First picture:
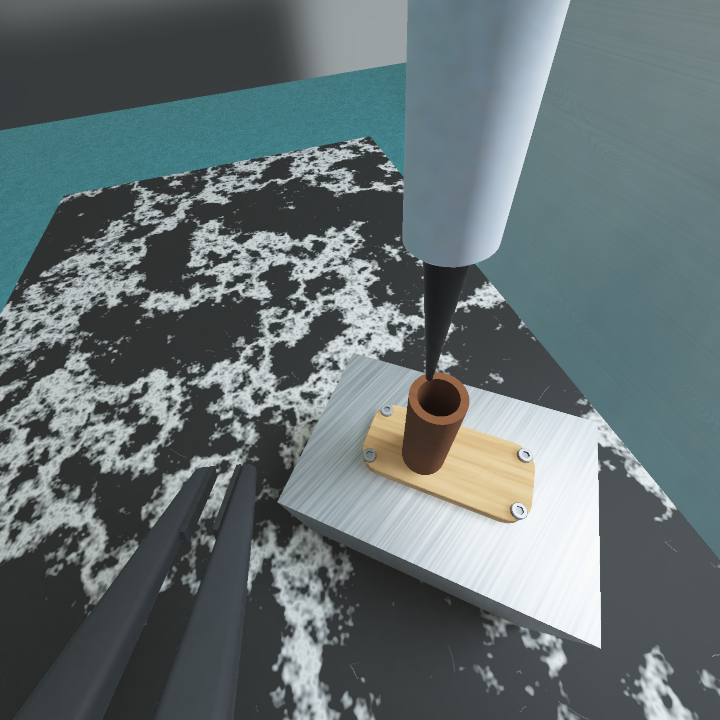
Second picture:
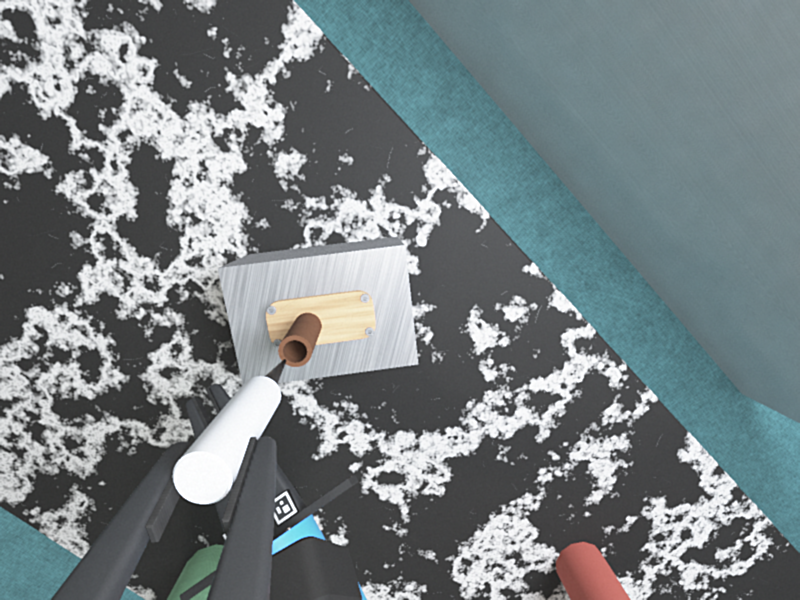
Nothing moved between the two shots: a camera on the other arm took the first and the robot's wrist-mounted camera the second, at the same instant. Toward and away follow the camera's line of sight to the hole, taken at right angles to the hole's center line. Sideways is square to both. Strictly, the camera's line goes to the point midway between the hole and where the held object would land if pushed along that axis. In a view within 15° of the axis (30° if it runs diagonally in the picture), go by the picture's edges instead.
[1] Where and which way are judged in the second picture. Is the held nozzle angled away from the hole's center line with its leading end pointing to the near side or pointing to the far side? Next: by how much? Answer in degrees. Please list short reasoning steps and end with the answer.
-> Leading end at (284, 360)
50 mm back along its center line: (260, 395)
If it were straight, that would be at (264, 398)
The difference has a component of 0.9 px to the near side
At about 1.93 px/mm, that's 0.9 / 1.93 = 0.5 mm
Its tail end leans asin(0.5 / 50) = 1° that way, so its leading end points to the far side
Final answer: 1° to the far side

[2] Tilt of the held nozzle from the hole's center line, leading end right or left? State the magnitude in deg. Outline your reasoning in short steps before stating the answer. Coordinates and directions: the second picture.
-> Leading end at (284, 360)
50 mm back along its center line: (260, 395)
If it were straight, that would be at (264, 398)
The difference has a component of 5.2 px left
At about 2.12 px/mm, that's 5.2 / 2.12 = 2.5 mm
Its tail end leans asin(2.5 / 50) = 3° that way, so its leading end points right
Final answer: 3° right

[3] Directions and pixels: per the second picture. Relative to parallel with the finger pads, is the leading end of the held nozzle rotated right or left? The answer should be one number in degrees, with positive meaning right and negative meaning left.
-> 3

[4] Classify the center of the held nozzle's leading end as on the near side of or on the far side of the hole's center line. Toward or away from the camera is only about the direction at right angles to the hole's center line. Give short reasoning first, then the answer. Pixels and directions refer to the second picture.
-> The second picture: leading end at (284, 360), hole at (295, 351)
The first picture: leading end at (429, 378), hole at (438, 397)
Let g be the gap along the axis, d the offset away from the second picture's camera, and s the offset to the right in the second picture
s ≈ -3.0 mm
In the second picture it looks 7.4 mm out along the axis: 0.37 g + 0.93 d + 0.01 s = 7.4
In the first picture it looks 5.0 mm out along the axis: 0.51 g - 0.7 d - 0.5 s = 5.0
Solving: g = 11.5 mm, d = 3.4 mm
Final answer: Far side

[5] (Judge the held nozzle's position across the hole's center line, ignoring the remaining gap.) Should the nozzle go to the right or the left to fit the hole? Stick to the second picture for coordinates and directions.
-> It should go to the right.

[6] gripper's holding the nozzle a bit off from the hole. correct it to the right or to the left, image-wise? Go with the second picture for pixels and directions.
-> to the right
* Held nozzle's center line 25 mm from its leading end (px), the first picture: (437, 322)
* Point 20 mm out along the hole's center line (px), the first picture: (447, 364)
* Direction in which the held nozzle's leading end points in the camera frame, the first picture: [0.08, 0.62, 0.78]
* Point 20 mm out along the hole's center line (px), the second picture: (289, 363)
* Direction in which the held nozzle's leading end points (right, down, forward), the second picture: [-0.03, -0.19, 0.98]
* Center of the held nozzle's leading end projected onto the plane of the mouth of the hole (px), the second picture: (288, 354)
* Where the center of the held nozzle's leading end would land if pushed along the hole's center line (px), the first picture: (425, 395)
